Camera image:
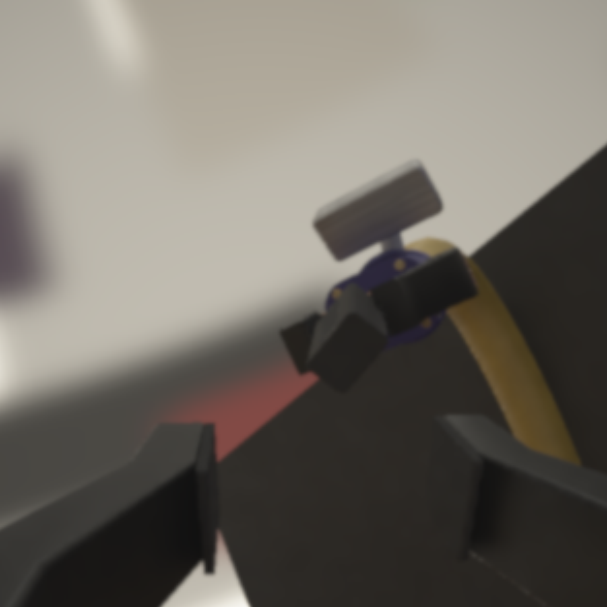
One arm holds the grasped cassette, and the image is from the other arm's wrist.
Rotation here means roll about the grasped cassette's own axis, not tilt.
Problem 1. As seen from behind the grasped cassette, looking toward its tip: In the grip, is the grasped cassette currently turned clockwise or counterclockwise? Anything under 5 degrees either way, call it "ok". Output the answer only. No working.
Clockwise
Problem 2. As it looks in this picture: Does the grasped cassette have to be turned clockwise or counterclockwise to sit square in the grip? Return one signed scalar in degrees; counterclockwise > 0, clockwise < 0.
-24.1
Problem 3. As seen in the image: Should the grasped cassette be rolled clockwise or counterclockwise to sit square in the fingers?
Clockwise
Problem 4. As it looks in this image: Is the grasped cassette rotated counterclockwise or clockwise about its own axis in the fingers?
Counterclockwise
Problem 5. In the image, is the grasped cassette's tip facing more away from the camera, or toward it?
Toward
